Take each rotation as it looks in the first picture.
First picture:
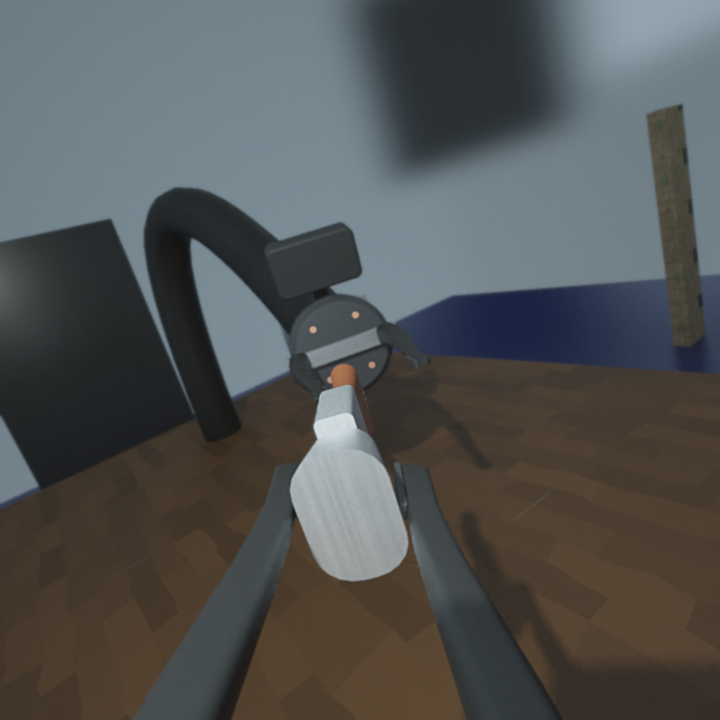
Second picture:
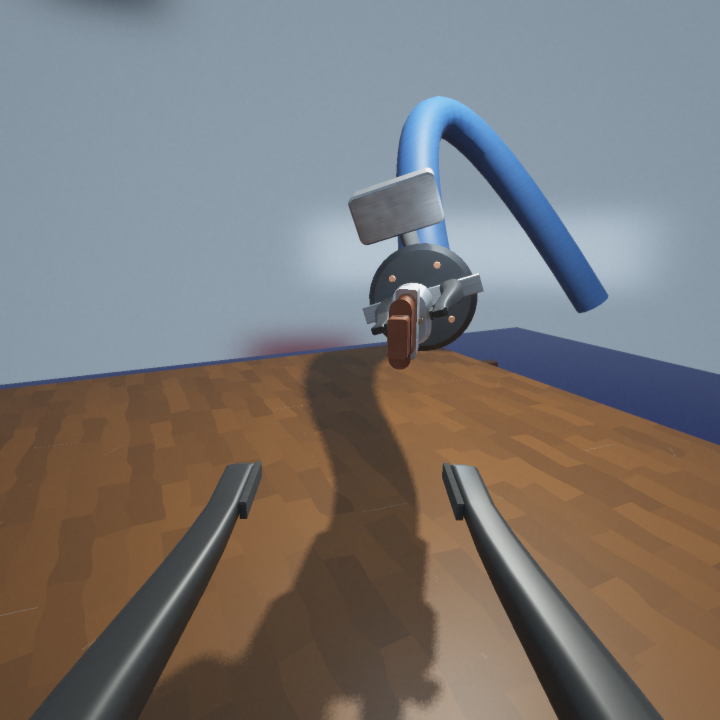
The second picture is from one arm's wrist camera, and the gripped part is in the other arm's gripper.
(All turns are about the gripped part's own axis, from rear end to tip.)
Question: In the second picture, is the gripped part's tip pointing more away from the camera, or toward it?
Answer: Toward
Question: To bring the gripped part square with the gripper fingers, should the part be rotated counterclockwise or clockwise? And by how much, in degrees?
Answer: Clockwise, 17°
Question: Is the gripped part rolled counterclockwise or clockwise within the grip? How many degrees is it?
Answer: Counterclockwise, 17°
